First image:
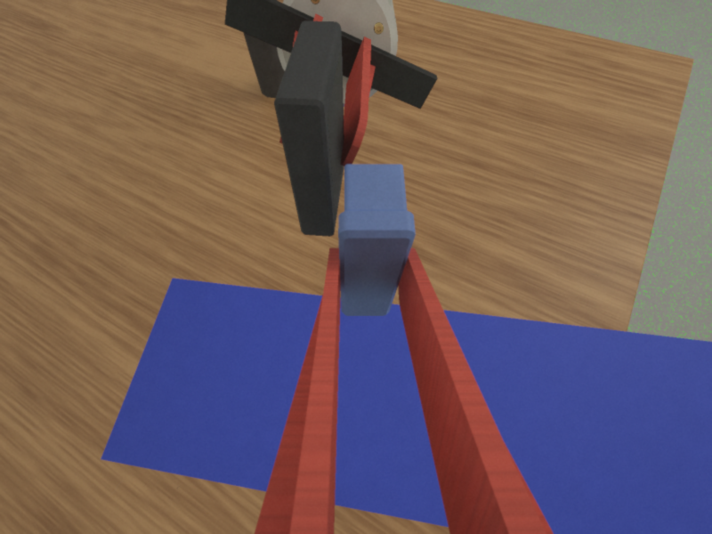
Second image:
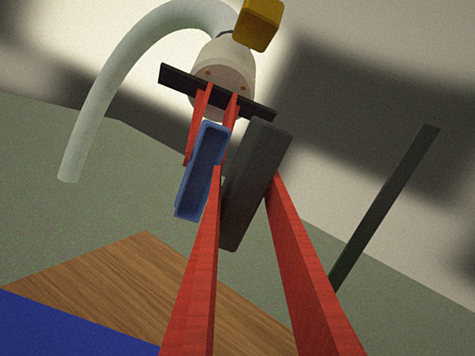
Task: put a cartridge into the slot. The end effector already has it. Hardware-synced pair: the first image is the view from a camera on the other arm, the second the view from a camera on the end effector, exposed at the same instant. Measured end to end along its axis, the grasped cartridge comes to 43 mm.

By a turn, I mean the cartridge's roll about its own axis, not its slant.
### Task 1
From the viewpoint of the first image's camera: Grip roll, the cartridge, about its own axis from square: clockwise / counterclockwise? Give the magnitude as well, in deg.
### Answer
counterclockwise, 22 deg
